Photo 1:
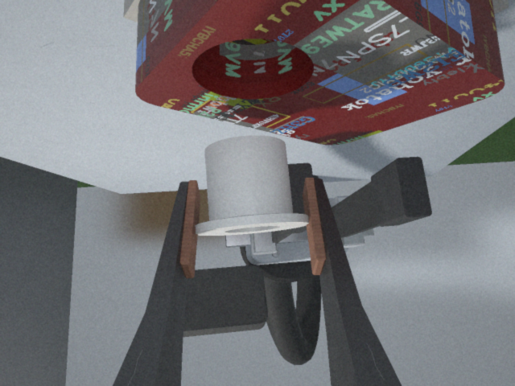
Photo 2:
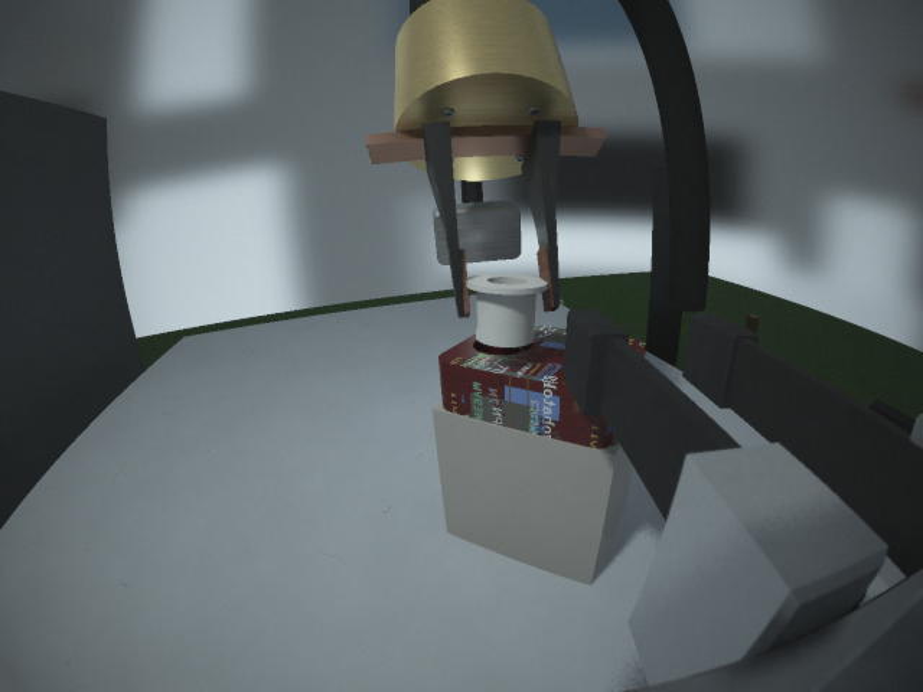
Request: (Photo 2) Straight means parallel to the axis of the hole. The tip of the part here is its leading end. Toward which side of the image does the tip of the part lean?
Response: Left
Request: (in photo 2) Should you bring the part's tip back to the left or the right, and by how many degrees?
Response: The right, 3.8°
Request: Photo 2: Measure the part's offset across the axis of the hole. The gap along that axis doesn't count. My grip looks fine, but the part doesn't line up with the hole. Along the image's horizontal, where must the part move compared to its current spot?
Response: To the left of it.
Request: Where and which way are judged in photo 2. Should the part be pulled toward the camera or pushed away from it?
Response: pushed
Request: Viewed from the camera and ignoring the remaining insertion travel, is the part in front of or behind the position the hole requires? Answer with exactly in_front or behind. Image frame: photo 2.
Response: in_front
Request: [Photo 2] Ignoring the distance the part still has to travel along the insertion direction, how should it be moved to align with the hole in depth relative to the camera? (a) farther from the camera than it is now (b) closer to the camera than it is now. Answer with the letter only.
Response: a
